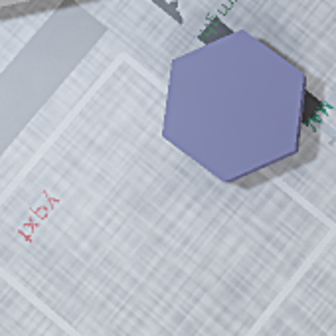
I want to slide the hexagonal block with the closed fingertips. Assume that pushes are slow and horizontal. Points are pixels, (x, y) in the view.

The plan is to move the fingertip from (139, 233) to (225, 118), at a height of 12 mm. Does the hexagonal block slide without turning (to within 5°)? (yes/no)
yes
